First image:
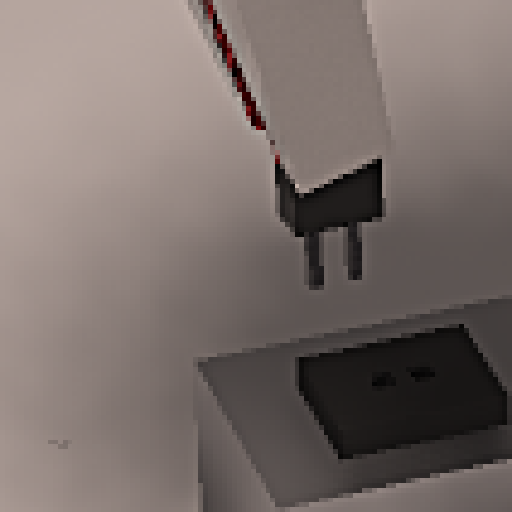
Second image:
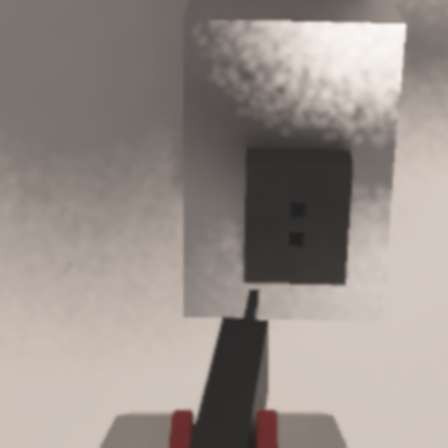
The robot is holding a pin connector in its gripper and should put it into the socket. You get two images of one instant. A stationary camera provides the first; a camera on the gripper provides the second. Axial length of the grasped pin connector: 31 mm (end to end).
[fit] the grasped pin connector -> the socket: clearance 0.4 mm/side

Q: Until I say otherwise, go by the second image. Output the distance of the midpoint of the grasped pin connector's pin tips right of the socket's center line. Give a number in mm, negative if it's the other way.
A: -6.5
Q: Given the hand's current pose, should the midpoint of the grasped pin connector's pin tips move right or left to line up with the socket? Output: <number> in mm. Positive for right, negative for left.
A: 6.5
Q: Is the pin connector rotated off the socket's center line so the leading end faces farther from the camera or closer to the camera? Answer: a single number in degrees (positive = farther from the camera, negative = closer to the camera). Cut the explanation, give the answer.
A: 0.2
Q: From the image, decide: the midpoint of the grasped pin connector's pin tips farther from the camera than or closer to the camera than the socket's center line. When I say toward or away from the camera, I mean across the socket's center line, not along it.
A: Farther
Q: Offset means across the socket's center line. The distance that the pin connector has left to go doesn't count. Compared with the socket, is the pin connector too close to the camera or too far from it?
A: Too far
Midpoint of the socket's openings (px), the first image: (402, 376)
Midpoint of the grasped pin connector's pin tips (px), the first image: (335, 281)
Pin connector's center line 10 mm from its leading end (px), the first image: (330, 207)
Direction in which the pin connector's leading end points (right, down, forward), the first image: [0.00, 0.90, 0.44]
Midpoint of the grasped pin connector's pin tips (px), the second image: (254, 309)
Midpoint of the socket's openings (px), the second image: (297, 225)
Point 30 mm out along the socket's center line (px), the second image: (306, 372)
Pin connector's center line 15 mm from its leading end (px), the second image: (238, 390)
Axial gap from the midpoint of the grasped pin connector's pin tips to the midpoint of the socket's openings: 11.5 mm
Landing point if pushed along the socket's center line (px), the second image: (255, 259)
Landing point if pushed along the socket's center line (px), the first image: (337, 359)
